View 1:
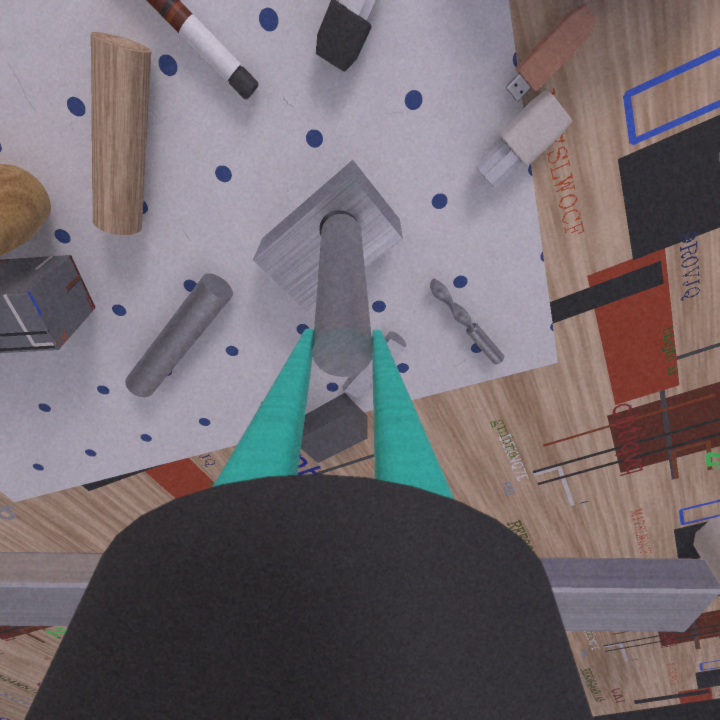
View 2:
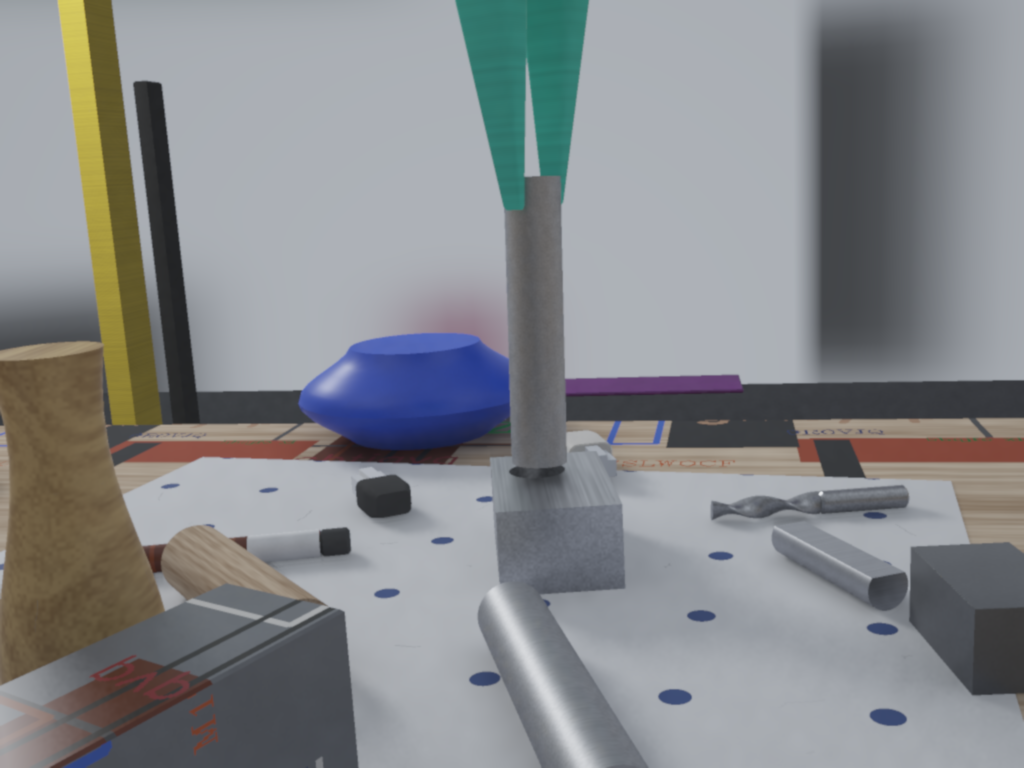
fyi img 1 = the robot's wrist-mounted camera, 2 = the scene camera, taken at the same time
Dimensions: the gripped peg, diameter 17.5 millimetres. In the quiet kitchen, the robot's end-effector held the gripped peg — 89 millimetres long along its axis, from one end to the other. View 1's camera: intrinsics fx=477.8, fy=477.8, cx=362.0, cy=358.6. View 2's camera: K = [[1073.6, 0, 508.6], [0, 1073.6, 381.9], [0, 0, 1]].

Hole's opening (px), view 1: x=339, y=230
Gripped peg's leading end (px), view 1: x=341, y=233
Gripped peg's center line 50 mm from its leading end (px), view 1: x=342, y=288
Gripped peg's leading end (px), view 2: x=539, y=461
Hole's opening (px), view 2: x=537, y=470
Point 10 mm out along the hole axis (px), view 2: x=535, y=439
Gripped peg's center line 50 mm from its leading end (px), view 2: x=535, y=304
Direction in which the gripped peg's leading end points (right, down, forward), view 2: [0.03, 0.99, 0.16]
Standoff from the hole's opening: 2.7 mm
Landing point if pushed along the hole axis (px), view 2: x=539, y=469
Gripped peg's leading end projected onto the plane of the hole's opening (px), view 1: x=341, y=231
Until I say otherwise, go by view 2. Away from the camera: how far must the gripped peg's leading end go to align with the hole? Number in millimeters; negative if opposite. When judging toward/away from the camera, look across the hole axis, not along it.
-0.5
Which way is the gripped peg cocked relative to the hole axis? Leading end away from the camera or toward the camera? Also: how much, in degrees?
Toward, 2.0 degrees
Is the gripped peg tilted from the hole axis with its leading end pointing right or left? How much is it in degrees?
Left, 1.3 degrees
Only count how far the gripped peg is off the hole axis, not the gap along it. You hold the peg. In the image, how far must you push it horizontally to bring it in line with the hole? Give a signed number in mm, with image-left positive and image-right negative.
+0.9 mm
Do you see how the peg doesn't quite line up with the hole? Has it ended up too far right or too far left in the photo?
It's ended up too far right.
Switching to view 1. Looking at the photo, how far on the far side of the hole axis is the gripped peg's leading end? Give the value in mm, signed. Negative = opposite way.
0.3
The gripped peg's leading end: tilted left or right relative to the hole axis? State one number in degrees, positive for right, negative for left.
-2.4
